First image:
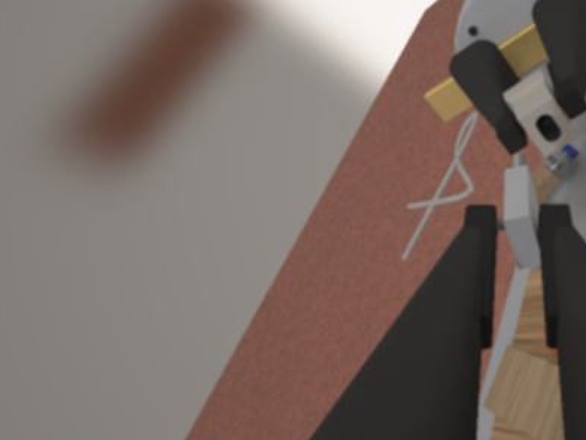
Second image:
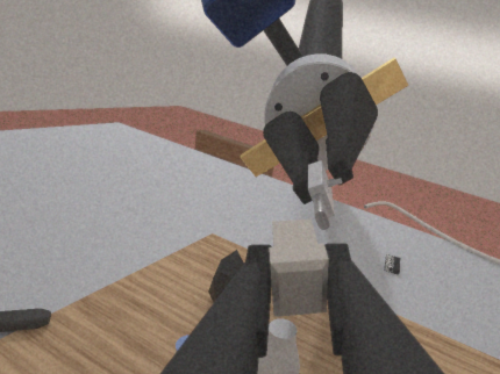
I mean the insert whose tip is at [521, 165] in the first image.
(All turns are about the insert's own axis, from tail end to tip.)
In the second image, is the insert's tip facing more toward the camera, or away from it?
Toward

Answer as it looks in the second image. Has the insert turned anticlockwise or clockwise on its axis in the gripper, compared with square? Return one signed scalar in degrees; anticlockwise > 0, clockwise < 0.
-13

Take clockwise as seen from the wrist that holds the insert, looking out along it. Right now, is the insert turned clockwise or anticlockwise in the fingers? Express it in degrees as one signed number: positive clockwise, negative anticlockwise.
-13

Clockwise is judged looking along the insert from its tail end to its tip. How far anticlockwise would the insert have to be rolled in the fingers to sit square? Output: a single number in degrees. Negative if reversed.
-13

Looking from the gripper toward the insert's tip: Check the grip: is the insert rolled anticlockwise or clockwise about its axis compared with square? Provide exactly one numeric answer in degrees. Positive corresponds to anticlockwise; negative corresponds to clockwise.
13

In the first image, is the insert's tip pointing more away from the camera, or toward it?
Away
